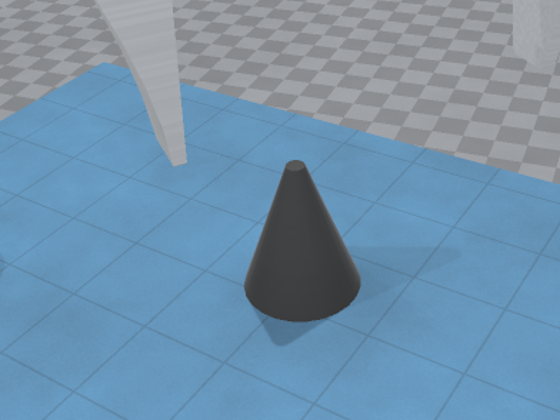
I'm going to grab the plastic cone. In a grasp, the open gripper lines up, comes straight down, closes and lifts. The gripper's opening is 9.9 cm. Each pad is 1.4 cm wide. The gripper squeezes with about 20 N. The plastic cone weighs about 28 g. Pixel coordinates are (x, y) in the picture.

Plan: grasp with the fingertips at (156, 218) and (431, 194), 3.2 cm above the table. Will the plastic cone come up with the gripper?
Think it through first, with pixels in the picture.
Way in: clear.
The fingers overlap it by 2.0 cm from their tips.
Width at the pads: 2.0 cm
Once gripped, the pads press on it about 20° from head-on.
Weight: about 28 g
Center of mass: (300, 250), 0.3 cm horizontally from the middle of where it's gripped
The pads can hold that.
Answer: Yes.
